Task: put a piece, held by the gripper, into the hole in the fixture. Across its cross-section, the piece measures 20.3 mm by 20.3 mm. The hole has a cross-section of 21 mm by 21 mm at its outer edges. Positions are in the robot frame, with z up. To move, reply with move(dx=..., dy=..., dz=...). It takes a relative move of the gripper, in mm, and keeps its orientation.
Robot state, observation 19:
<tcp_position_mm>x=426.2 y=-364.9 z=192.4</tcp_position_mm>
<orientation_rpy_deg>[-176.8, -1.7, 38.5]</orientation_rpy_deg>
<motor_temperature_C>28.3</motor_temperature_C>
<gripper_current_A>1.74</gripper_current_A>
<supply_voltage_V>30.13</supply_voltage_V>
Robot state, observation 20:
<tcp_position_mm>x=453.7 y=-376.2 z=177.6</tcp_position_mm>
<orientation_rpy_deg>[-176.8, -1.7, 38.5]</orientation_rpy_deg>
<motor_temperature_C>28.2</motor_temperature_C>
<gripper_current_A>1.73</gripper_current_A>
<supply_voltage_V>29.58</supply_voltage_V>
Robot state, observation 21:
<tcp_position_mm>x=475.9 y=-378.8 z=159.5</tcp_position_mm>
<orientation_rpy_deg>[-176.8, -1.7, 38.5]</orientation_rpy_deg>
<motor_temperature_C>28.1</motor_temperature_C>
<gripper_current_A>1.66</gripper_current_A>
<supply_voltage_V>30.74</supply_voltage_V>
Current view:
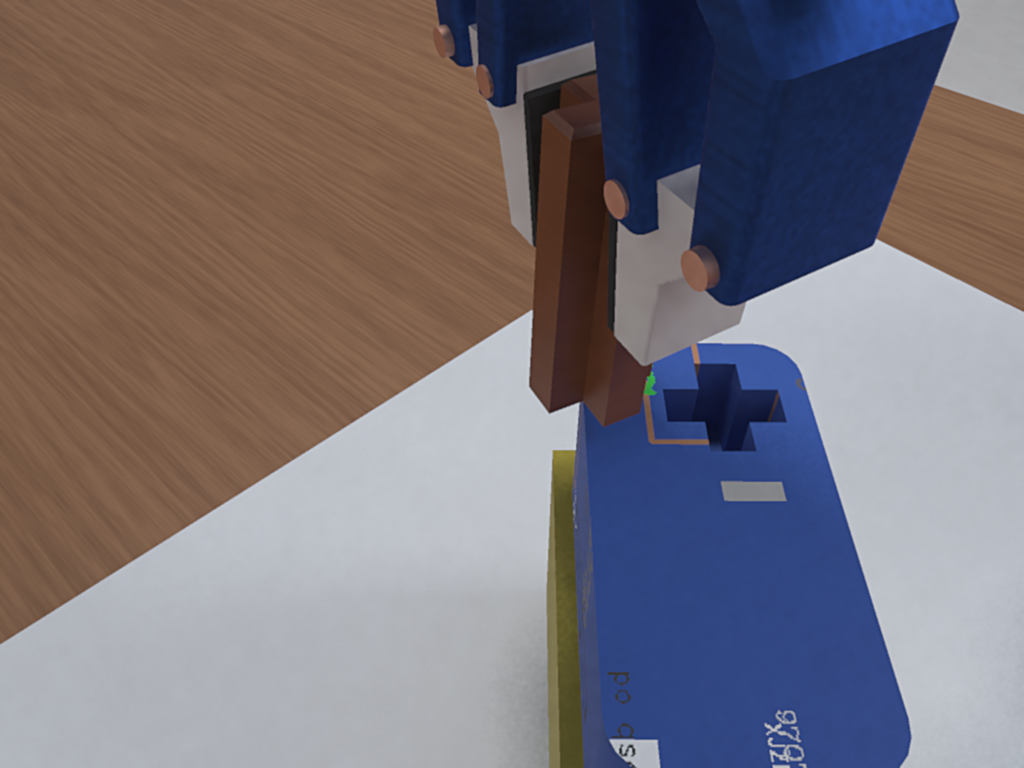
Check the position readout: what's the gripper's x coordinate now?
475.9 mm
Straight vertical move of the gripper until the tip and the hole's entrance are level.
move(dx=0.0, dy=0.0, dz=-5.6)
